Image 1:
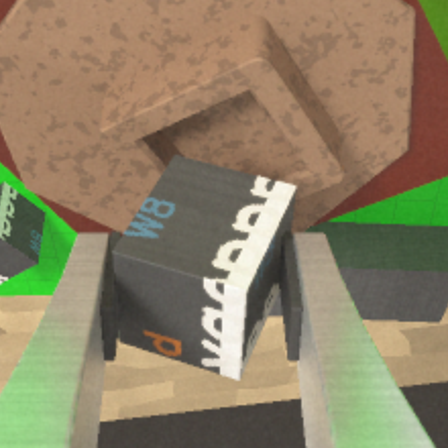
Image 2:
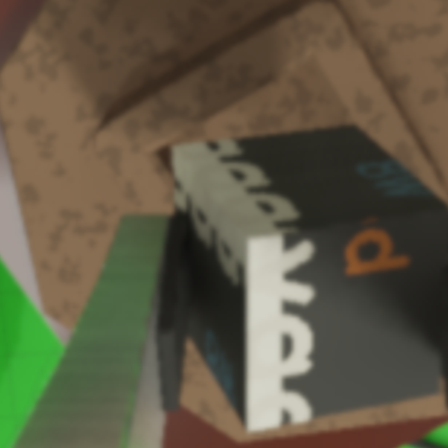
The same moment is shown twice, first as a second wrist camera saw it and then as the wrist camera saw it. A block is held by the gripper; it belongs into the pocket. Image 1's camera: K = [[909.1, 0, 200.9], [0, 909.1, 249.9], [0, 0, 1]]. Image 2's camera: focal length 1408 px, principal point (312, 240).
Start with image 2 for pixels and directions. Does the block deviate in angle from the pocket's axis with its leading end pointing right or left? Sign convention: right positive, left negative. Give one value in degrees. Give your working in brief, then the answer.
Leading end at (265, 221)
20 mm back along its center line: (321, 288)
If it were straight, that would be at (259, 277)
The difference has a component of 63.0 px right
At about 8.58 px/mm, that's 63.0 / 8.58 = 7.3 mm
Its back end leans asin(7.3 / 20) = 21° that way, so its leading end points left
Answer: -21
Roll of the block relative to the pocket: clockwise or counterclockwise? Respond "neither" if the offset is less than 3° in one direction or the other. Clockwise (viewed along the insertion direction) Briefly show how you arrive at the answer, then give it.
Across its leading end, its midline runs from (174, 234) to (351, 209)
Matched to the pocket, that would run from (188, 276) to (341, 167)
So it's rolled about 31° clockwise
Answer: Clockwise
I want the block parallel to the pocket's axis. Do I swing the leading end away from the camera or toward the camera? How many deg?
Away, 4°
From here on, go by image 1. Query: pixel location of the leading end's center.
(232, 216)
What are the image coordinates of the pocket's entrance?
(225, 157)
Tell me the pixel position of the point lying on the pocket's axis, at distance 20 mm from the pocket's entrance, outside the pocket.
(226, 230)
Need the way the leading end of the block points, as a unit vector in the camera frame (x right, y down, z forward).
[0.36, -0.65, 0.67]
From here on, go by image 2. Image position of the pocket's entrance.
(277, 183)
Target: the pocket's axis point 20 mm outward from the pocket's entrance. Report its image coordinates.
(274, 229)
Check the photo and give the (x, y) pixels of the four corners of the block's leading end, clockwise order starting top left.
(172, 144), (354, 123), (349, 290), (177, 318)
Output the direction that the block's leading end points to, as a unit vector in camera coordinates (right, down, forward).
[-0.36, -0.40, 0.84]
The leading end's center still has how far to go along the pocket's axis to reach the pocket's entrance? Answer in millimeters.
16.4 mm
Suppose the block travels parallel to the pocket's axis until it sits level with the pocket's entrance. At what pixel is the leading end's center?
(269, 183)
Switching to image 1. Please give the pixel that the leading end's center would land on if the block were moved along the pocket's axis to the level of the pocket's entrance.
(230, 157)
